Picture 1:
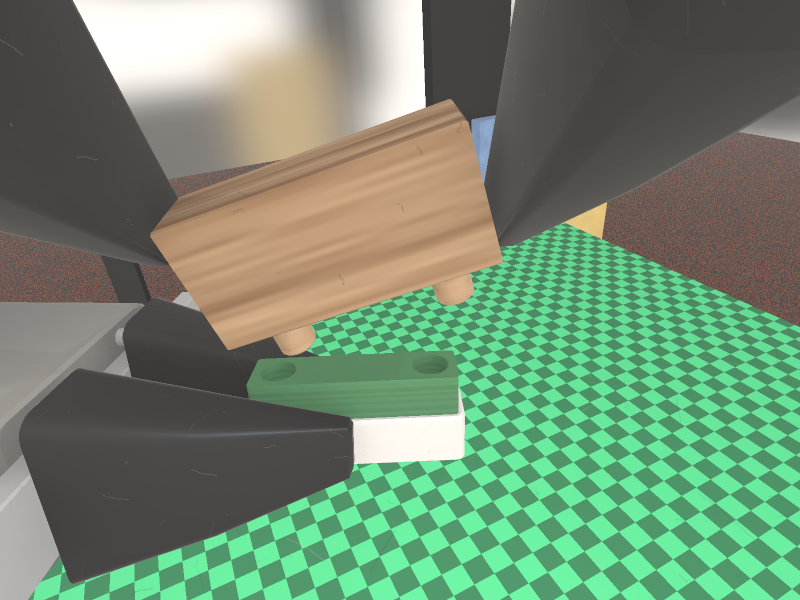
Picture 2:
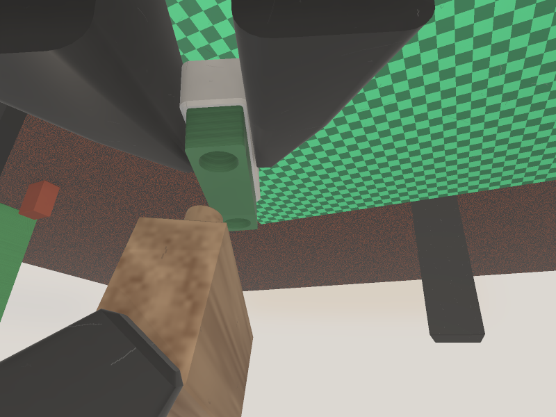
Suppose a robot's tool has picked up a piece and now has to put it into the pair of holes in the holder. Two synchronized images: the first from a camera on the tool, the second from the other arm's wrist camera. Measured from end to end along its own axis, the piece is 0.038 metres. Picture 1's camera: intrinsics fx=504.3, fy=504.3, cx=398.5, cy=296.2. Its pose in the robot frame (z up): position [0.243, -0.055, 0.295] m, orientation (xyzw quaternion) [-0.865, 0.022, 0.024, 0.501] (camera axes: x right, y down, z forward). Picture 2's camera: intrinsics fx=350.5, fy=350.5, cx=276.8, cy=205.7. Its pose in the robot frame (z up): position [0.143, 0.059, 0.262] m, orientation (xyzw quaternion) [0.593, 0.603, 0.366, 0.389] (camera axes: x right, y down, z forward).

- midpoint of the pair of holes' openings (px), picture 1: (353, 367)
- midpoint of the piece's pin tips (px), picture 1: (376, 320)
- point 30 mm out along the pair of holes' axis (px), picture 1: (342, 252)
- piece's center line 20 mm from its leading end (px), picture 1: (343, 246)
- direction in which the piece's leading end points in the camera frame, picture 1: [0.32, 0.78, 0.54]
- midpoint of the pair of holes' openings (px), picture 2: (229, 198)
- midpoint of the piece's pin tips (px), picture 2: (218, 258)
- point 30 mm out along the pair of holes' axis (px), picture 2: (231, 310)
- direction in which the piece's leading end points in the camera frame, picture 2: [0.11, -0.76, 0.64]
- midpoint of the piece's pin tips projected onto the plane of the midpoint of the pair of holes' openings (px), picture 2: (218, 209)
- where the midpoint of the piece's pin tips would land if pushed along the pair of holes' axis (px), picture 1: (380, 375)
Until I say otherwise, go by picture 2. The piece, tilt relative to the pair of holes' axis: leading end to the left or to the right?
right
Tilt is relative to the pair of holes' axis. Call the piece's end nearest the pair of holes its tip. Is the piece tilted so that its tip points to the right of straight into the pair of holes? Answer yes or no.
yes
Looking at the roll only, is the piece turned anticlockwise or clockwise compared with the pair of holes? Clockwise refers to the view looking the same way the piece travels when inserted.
anticlockwise
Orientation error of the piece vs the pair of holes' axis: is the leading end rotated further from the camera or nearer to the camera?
further
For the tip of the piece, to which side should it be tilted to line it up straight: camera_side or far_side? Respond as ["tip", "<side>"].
["tip", "camera_side"]
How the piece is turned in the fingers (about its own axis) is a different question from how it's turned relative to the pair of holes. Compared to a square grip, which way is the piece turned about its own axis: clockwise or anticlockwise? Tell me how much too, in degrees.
1° anticlockwise
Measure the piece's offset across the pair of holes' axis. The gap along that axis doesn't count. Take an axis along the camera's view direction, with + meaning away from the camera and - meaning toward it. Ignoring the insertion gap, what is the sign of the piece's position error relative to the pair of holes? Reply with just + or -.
+
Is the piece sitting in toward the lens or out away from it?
out
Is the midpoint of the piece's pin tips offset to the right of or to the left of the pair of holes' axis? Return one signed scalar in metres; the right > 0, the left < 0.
-0.0032
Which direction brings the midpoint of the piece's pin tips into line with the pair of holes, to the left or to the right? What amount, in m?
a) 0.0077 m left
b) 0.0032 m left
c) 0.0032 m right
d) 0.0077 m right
c
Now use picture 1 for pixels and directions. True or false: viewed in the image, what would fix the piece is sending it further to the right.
False
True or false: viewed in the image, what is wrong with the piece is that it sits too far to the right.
True
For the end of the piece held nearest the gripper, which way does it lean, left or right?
left
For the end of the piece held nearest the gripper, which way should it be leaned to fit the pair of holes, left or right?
right
